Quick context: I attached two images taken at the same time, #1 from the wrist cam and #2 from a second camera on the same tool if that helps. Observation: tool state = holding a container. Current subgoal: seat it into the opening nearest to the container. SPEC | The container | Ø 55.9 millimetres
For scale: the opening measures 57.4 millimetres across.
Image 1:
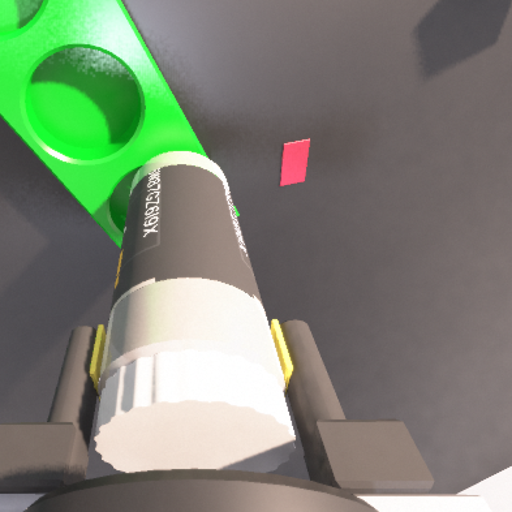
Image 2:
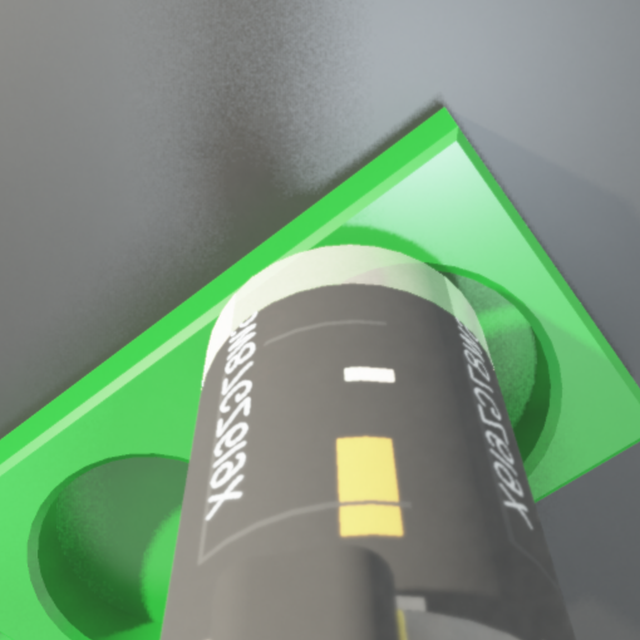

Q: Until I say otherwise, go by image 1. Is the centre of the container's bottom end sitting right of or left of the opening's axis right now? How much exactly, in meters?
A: right, 0.0155 m
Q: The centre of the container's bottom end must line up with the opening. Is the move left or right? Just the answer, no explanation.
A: left
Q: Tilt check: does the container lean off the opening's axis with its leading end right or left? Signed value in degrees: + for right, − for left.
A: 10
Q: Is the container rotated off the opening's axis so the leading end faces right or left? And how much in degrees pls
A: right, 10°
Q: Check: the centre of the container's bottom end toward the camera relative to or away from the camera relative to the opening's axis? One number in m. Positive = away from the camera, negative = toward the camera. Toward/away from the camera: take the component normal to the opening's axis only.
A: -0.0091
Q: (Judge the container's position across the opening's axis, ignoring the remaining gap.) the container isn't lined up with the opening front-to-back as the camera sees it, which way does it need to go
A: back, away from the camera
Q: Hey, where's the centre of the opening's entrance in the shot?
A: (156, 207)
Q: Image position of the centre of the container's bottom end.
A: (178, 193)
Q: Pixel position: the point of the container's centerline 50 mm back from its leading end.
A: (182, 251)
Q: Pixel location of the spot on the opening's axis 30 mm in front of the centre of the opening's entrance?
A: (164, 238)
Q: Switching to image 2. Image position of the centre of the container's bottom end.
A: (345, 366)
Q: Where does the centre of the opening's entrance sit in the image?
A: (413, 402)
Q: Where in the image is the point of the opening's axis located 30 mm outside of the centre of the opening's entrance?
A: (424, 471)
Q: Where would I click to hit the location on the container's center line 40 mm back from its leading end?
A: (353, 494)
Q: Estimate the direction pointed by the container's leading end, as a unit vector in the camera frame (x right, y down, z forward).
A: [0.03, -0.55, 0.84]
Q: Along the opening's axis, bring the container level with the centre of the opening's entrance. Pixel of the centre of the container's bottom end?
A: (345, 355)
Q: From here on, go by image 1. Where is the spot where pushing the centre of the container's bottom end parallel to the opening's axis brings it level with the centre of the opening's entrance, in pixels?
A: (176, 187)
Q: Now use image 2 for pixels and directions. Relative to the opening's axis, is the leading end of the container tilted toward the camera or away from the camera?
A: toward
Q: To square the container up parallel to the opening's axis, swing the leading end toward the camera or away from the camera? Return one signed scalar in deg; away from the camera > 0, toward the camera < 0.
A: 10
